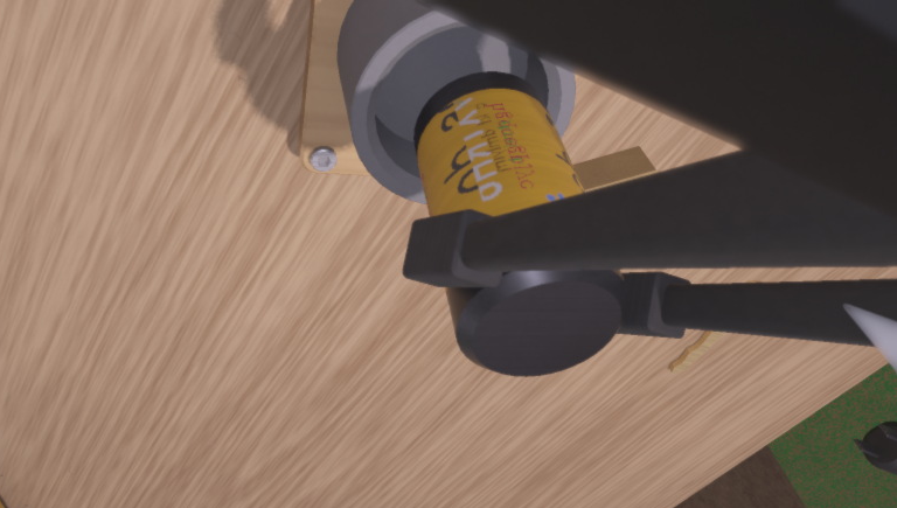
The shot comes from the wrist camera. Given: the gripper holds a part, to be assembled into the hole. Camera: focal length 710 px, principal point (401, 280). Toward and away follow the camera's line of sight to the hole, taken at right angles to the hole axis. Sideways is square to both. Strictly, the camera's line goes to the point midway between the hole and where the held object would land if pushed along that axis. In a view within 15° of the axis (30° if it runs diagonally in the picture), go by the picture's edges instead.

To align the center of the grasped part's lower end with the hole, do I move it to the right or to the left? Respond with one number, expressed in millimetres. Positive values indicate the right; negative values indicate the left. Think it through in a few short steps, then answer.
Leading end at (478, 125), hole at (464, 116)
Gap along the axis ≈ 4.4 mm
Pushed straight in, it lands at (473, 113)
Its miss has a component of 8.6 px to the right
Scale that way ≈ 5.13 px/mm
Offset = 8.6 / 5.13 = 1.7 mm
=> -1.7

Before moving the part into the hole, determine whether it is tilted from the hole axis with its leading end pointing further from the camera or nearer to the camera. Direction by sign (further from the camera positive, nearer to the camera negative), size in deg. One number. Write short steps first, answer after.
If it were straight, the part would be seen about 36° from end-on
It's seen about 37° from end-on
Its tail end leans 37 - 36 = 1° further from the camera, so its leading end points nearer to the camera
=> -1

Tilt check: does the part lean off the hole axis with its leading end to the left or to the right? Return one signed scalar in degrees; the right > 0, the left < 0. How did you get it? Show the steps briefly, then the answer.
Leading end at (478, 125)
50 mm back along its center line: (543, 324)
If it were straight, that would be at (561, 312)
The difference has a component of 20.8 px to the left
At about 6.98 px/mm, that's 20.8 / 6.98 = 3.0 mm
Its tail end leans asin(3.0 / 50) = 3° that way, so its leading end points to the right
=> 3
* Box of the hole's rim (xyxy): [376, 30, 551, 188]
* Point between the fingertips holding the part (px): (519, 280)
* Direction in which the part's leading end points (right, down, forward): [-0.12, -0.73, 0.67]
